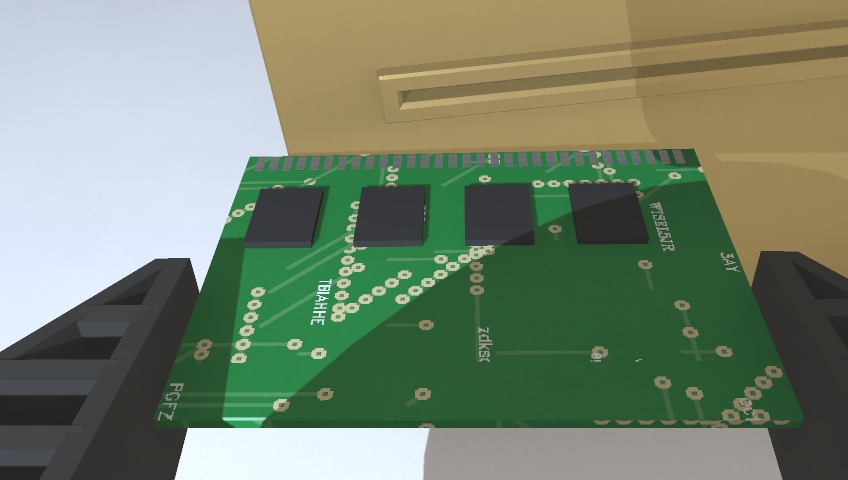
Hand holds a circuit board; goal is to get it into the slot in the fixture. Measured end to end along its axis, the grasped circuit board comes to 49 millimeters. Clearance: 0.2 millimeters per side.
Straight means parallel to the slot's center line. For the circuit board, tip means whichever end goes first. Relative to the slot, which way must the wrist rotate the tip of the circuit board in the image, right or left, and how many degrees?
Left, 3 degrees

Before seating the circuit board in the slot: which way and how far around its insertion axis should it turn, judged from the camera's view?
counterclockwise 2°

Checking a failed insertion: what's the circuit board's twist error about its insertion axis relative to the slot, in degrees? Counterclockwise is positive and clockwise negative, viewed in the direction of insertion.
-2°

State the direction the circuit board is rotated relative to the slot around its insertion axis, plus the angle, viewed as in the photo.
clockwise, 2°

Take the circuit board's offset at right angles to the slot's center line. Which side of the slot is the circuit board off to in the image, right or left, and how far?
Left, 25.2 mm

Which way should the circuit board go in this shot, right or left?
It should go right.

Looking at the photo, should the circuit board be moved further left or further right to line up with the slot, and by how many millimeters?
Further right, 25.2 mm

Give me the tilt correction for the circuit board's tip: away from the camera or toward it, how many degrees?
Toward the camera, 9°

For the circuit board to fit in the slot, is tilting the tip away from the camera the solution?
No

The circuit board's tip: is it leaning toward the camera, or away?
away

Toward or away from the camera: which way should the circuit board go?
Toward the camera
